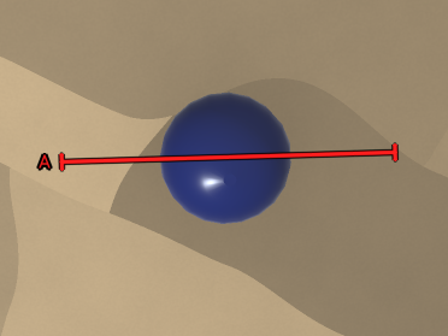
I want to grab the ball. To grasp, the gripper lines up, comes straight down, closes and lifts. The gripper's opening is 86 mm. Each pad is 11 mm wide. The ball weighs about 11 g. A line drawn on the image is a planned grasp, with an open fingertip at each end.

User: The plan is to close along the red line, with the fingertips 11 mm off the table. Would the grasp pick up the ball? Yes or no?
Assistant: Yes
